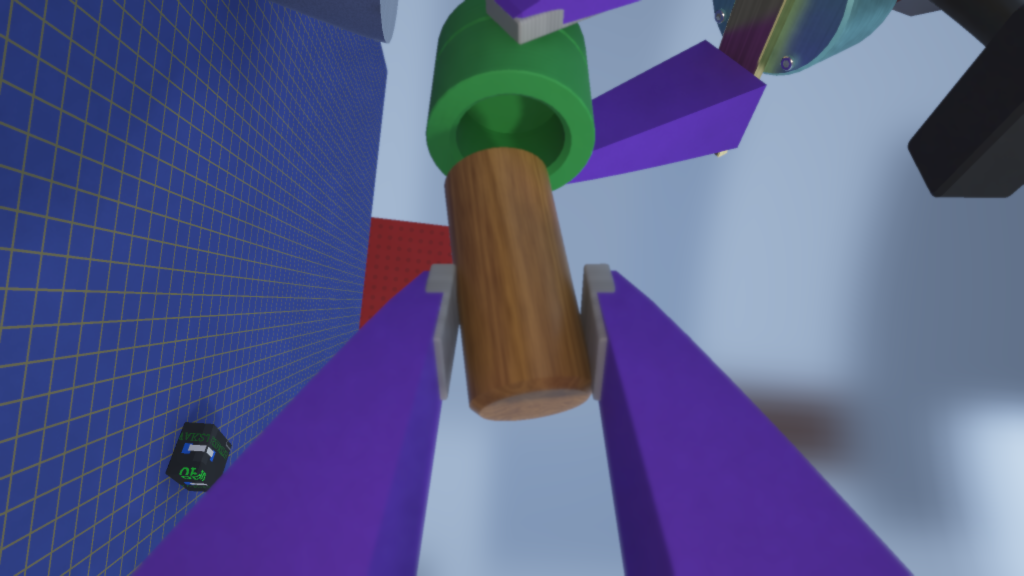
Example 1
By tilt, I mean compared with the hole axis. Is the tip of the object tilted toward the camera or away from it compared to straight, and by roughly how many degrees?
Toward the camera, 5°
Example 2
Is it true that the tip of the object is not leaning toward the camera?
No
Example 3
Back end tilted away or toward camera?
away
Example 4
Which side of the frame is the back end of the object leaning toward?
Right
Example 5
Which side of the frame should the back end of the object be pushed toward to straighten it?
Left
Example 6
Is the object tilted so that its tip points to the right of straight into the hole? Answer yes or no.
no
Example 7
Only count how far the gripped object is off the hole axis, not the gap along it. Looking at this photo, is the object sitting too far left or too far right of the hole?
It's sitting too far left.
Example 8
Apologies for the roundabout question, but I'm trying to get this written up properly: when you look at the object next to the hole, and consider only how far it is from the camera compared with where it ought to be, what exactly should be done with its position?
Move it closer to the camera
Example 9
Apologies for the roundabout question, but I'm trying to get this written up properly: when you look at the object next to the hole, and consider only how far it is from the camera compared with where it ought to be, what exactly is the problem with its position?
It's too far from the camera
